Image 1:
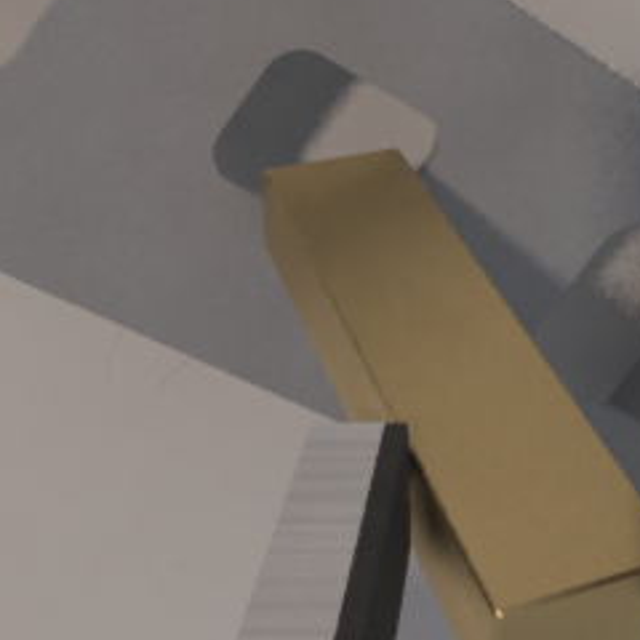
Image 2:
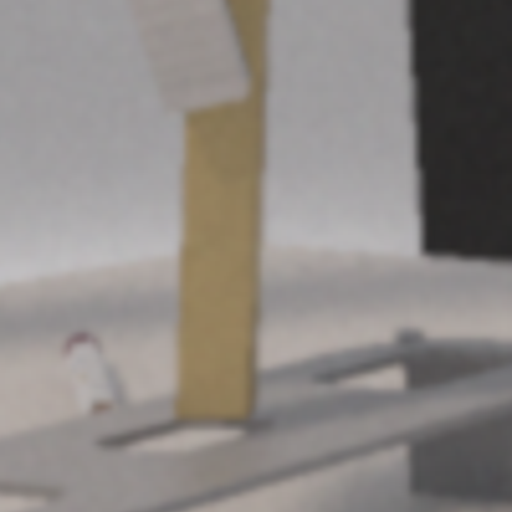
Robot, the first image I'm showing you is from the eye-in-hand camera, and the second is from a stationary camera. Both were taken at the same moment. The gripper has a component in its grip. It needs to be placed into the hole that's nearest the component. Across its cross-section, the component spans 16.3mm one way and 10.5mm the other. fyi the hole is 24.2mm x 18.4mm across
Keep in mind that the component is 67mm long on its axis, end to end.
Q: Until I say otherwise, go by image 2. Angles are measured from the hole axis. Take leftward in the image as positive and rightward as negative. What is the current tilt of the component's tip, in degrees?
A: 5°
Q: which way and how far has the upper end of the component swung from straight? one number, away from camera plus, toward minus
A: +5°
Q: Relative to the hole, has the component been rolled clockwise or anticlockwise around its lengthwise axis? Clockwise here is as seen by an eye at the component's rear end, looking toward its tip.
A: Anticlockwise
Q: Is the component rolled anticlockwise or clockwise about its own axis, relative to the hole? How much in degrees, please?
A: Anticlockwise, 37°
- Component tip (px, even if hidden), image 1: (331, 195)
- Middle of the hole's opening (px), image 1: (329, 148)
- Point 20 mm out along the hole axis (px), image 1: (368, 229)
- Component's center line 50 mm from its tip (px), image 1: (500, 485)
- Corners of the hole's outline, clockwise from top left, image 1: (289, 35), (454, 133), (365, 253), (196, 165)
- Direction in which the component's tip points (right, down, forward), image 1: [-0.40, -0.44, 0.80]
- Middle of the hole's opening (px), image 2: (185, 433)
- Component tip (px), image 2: (216, 414)
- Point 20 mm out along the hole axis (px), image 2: (176, 300)
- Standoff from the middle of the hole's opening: 3 mm
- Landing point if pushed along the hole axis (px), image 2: (217, 431)
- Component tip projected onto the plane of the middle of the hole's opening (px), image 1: (326, 185)
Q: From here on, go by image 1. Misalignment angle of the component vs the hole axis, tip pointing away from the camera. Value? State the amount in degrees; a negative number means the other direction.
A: -6
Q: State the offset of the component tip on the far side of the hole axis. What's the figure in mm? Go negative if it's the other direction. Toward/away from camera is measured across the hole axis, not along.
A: 4
